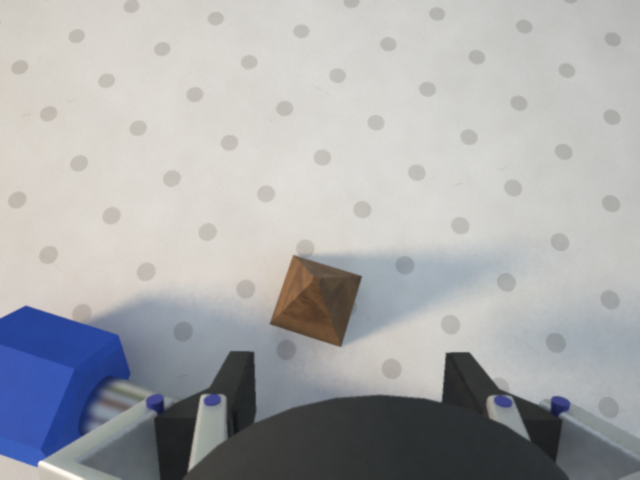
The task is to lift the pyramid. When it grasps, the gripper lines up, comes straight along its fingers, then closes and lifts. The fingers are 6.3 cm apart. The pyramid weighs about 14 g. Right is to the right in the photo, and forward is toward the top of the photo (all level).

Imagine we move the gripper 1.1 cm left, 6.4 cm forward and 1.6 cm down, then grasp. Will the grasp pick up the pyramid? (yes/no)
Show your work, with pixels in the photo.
Open fingertips: [238, 215] and [393, 216]
Their height above the table: 4.1 cm
Way in: clear.
Between the pads: nothing. They close 0.6 cm to the side of it.
Answer: no
